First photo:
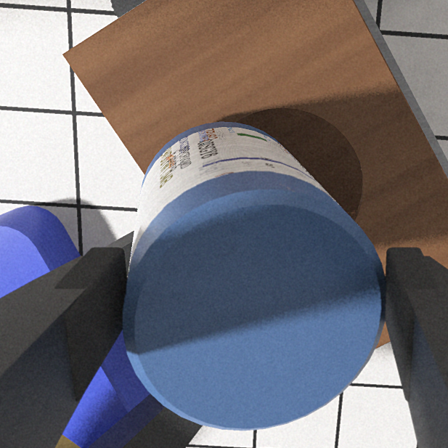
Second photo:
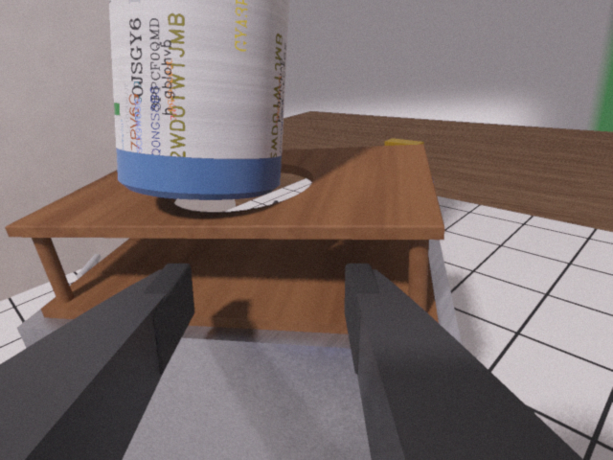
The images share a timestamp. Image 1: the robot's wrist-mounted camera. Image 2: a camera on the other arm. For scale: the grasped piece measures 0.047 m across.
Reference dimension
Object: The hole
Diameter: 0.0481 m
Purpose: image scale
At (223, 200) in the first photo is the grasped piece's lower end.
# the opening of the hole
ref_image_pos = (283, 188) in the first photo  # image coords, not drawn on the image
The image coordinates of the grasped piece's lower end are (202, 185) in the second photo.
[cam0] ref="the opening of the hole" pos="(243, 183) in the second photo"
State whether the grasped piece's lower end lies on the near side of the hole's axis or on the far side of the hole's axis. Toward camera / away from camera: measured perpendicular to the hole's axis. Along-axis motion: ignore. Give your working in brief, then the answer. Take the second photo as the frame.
The second photo: leading end at (202, 185), hole at (243, 183)
The first photo: leading end at (223, 200), hole at (283, 188)
Let g be the gap along the axis, d the offset away from the second photo's camera, and s the offset to the right in the second photo
s ≈ -12.7 mm
In the second photo it looks 1.2 mm out along the axis: 0.95 g + 0.3 d + 0.01 s = 1.2
In the first photo it looks 6.2 mm out along the axis: 0.28 g - 0.86 d + 0.42 s = 6.2
Solving: g = 5.1 mm, d = -11.7 mm
Answer: Near side
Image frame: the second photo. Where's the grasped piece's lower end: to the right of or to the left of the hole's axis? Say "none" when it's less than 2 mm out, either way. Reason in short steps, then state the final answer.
Leading end at (202, 185), hole at (243, 183)
Gap along the axis ≈ 5.2 mm
Pushed straight in, it lands at (206, 201)
Its miss has a component of 39.7 px left
Scale that way ≈ 3.12 px/mm
Offset = 39.7 / 3.12 = 12.7 mm
Answer: Left
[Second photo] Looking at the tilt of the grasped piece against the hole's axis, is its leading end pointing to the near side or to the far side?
Near side
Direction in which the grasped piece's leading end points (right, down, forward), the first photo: [-0.23, -0.28, 0.93]
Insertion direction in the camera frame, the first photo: [0.00, -0.29, 0.96]
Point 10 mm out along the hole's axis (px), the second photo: (238, 155)
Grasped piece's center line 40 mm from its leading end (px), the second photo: (203, 44)
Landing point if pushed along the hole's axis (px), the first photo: (226, 195)
